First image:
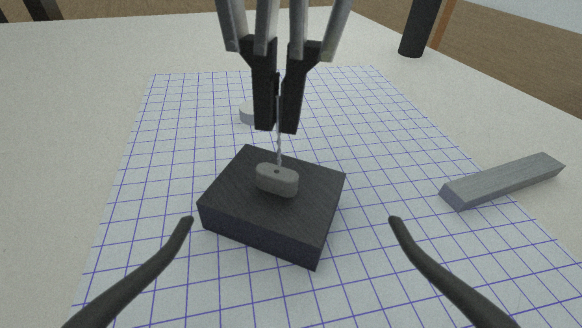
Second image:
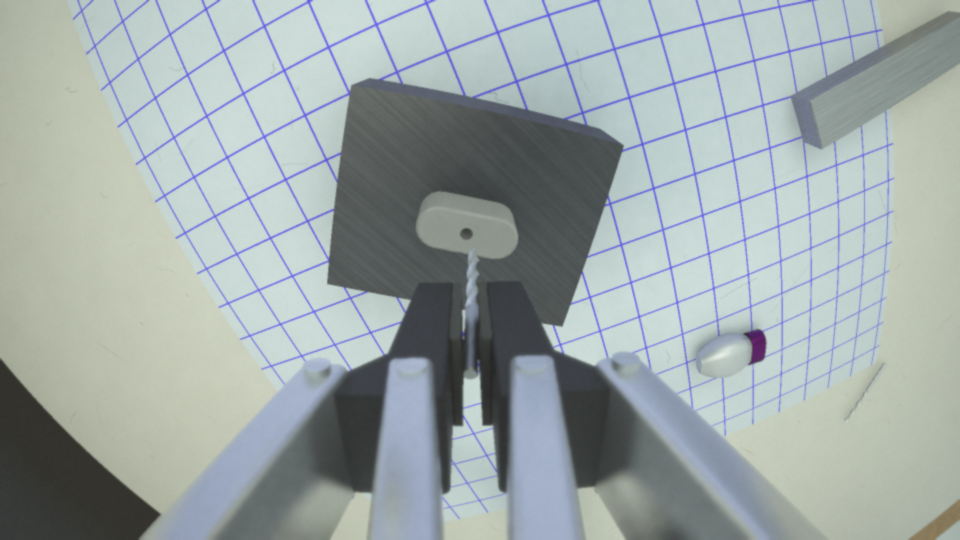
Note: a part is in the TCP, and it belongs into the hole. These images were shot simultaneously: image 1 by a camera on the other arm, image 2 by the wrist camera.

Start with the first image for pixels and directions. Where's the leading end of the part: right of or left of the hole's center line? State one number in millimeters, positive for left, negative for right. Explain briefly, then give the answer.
Leading end at x=279, y=165, hole at x=276, y=171
Gap along the axis ≈ 8.9 mm
Pushed straight in, it lands at x=278, y=174
Its miss has a component of 2.2 px right
Scale that way ≈ 1.32 px/mm
Offset = 2.2 / 1.32 = 1.7 mm
Answer: -1.7

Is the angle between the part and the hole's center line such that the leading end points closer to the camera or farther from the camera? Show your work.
Leading end at x=279, y=165
50 mm back along its center line: x=278, y=107
If it were straight, that would be at x=281, y=105
The difference has a component of 1.4 px closer to the camera
At about 0.86 px/mm, that's 1.4 / 0.86 = 1.6 mm
Its back end leans asin(1.6 / 50) = 2° that way, so its leading end points farther from the camera
Answer: farther

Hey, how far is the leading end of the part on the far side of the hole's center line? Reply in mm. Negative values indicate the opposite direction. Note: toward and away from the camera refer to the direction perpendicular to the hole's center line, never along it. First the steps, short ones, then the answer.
The first image: leading end at x=279, y=165, hole at x=276, y=171
The second image: leading end at x=473, y=253, hole at x=466, y=234
Let g be the gap along the axis, d the offset away from the first image's camera, and s the offset to the right in the first image
s ≈ 1.7 mm
In the first image it looks 4.1 mm out along the axis: 0.72 g + 0.7 d = 4.1
In the second image it looks 6.1 mm out along the axis: 0.38 g - 0.91 d - 0.15 s = 6.1
Solving: g = 8.9 mm, d = -3.3 mm
Answer: -3.3

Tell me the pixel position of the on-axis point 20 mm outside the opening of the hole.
x=277, y=151

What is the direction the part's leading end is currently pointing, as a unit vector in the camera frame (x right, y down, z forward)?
[-0.02, 0.72, 0.70]

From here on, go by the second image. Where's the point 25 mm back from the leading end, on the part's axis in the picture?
x=472, y=295

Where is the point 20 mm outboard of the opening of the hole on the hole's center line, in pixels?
x=466, y=260

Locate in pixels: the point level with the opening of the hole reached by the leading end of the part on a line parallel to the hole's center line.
x=473, y=242
